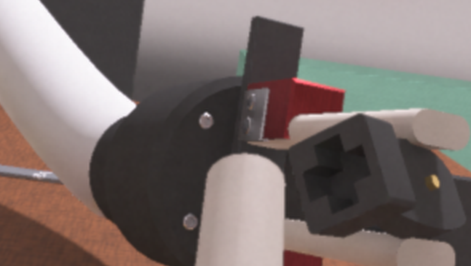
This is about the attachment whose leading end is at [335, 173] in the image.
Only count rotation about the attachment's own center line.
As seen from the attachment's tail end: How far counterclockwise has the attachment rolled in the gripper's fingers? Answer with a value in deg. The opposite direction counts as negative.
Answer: -27
